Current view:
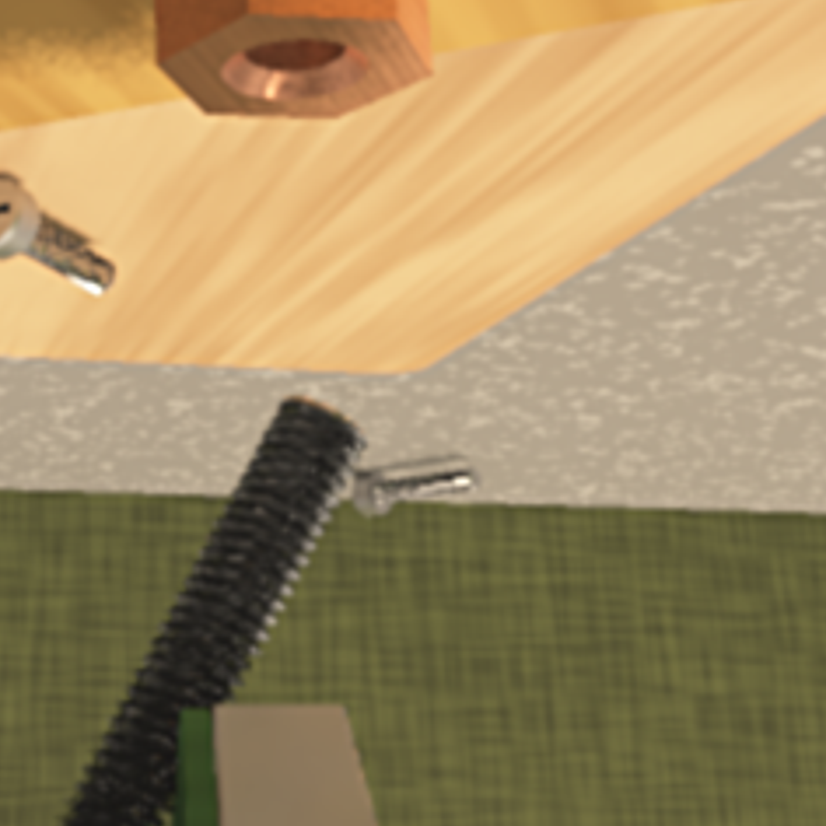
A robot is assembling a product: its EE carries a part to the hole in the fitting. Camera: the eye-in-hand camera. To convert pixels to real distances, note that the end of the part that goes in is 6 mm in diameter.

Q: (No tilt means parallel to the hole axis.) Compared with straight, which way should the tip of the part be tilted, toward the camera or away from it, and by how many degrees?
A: Toward the camera, 9°

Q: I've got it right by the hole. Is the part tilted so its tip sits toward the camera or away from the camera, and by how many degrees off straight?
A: Tip away from the camera, 9°

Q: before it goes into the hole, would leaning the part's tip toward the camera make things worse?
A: no

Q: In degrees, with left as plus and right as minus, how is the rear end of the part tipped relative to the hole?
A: +29°

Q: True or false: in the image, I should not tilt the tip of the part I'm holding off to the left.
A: False

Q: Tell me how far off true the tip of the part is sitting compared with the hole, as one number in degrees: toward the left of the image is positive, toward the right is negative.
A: -29°

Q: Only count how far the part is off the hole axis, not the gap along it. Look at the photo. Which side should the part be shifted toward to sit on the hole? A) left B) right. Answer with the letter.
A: A

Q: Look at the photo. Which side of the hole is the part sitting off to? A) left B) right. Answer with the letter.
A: B

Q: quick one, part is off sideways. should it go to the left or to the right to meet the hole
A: to the left
